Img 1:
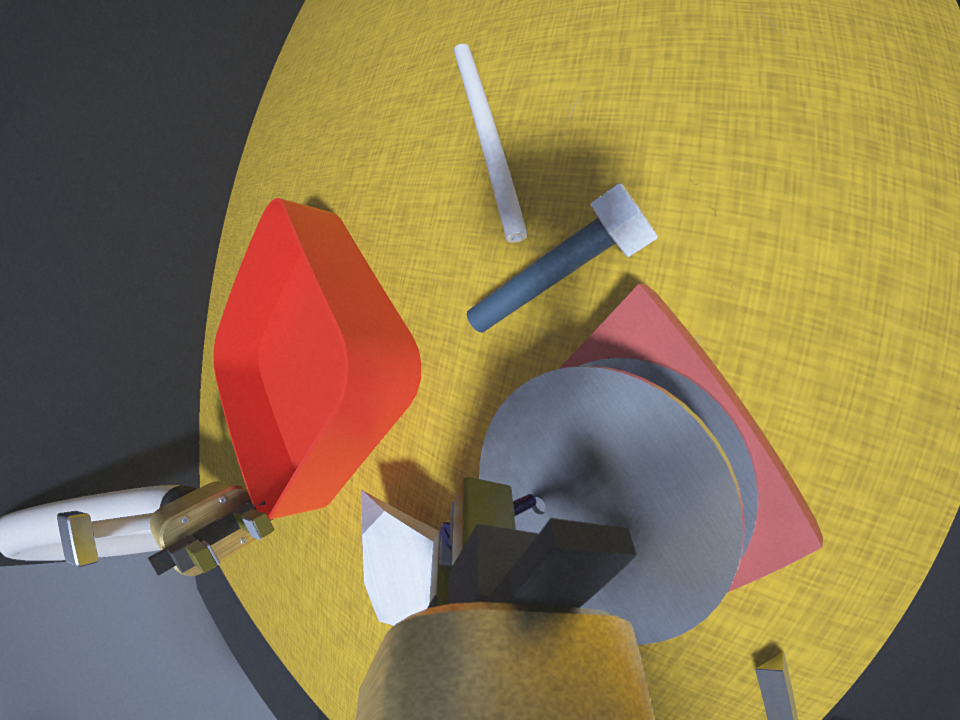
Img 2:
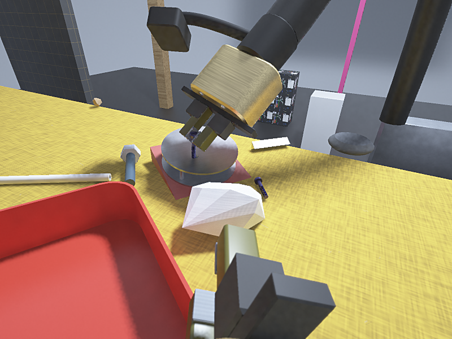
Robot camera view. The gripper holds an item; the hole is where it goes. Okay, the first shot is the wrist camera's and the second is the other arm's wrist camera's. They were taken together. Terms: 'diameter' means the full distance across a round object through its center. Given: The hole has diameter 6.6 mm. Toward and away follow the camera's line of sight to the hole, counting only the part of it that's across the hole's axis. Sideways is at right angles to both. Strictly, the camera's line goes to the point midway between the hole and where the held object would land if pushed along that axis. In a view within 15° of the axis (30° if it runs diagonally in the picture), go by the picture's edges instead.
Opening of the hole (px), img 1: [538, 505]
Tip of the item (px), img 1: [531, 500]
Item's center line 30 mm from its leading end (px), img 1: [463, 531]
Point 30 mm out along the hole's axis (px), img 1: [472, 541]
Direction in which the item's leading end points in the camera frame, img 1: [0.75, -0.09, 0.66]
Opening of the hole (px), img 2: [195, 156]
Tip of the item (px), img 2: [193, 157]
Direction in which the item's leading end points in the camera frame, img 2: [-0.10, 0.72, 0.69]
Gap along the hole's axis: 0 mm
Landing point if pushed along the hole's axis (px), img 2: [193, 157]
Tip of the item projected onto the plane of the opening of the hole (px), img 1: [531, 500]
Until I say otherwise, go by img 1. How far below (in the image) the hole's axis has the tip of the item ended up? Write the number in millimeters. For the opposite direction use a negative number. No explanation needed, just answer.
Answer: -3
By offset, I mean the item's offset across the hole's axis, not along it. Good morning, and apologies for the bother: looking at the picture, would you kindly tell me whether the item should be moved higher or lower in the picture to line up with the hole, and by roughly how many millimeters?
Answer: Lower, by 3 mm
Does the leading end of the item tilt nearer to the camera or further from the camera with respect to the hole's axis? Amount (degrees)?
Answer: Nearer, 1°
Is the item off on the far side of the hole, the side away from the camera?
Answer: Yes
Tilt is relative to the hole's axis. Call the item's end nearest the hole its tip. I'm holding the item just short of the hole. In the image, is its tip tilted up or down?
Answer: Down
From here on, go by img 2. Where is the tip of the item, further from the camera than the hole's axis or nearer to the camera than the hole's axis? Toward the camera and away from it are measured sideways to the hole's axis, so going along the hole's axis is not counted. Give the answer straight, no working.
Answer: Nearer
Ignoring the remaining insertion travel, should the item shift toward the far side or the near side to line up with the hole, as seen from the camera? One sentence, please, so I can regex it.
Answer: It should shift toward the far side.
